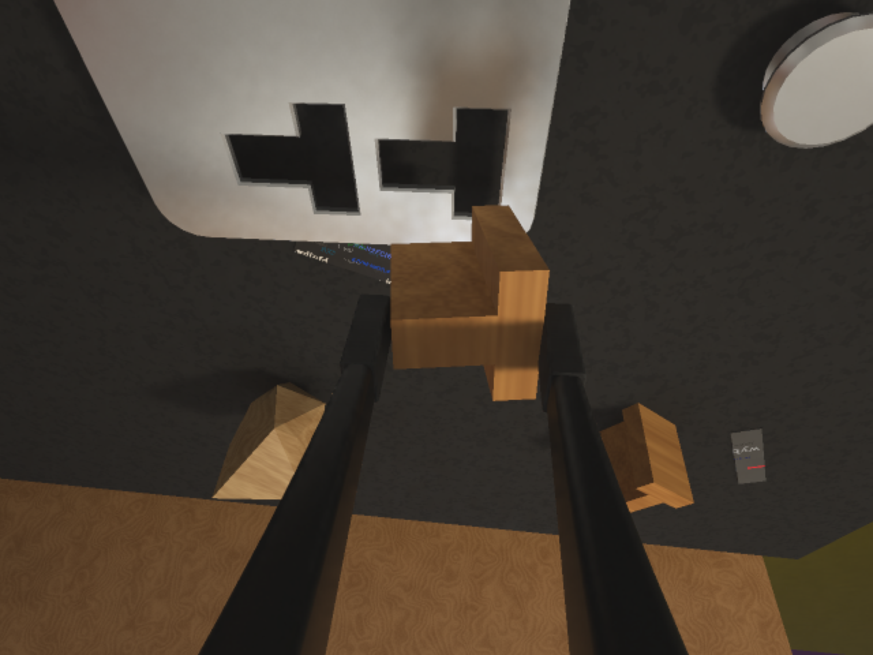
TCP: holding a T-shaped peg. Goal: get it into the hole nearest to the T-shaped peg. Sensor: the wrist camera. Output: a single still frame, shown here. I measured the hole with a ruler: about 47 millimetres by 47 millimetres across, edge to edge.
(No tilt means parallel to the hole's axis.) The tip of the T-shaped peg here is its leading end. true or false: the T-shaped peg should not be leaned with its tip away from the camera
true

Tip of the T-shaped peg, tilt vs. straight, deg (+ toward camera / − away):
-20.8°

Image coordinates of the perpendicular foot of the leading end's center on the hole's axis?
(434, 224)

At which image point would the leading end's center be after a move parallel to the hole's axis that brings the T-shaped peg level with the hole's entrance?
(453, 205)

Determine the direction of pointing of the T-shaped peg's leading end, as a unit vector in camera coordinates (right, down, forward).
[-0.07, -0.50, 0.86]

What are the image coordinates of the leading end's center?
(449, 262)

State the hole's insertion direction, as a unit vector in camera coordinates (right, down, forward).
[0.07, -0.77, 0.64]

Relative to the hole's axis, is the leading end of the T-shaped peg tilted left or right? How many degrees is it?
Left, 6.6°

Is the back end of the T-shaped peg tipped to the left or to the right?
right

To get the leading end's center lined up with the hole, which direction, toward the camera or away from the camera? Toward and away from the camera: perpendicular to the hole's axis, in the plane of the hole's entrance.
Toward

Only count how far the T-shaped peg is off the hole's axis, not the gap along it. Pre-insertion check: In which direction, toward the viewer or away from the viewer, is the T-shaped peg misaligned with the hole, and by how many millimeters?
Away from the viewer, 17.1 mm

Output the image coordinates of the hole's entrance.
(440, 167)

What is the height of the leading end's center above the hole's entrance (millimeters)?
33.4 mm

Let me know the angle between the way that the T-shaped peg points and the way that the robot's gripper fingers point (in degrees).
13.6°

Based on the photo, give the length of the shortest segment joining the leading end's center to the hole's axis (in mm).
18.3 mm
